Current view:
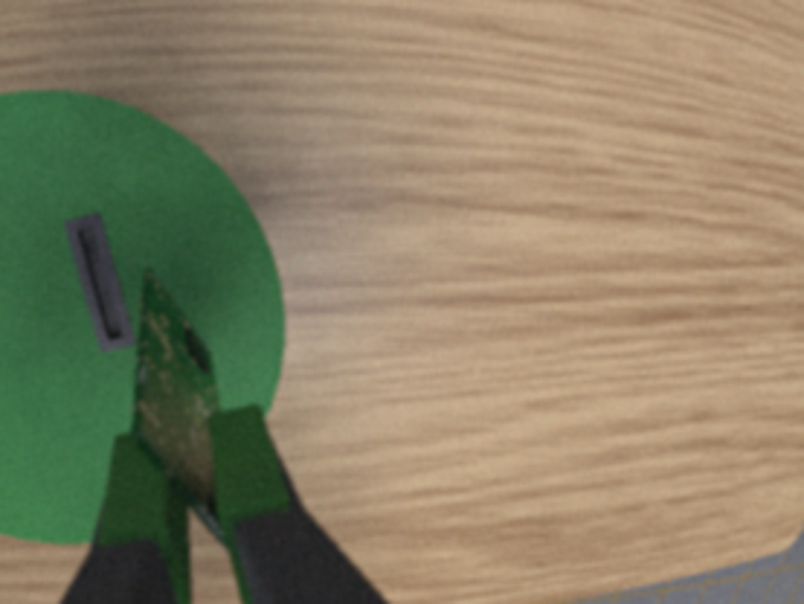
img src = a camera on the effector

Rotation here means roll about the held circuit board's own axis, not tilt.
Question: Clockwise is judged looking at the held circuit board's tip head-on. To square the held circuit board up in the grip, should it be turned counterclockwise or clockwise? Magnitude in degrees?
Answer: 20 degrees counterclockwise
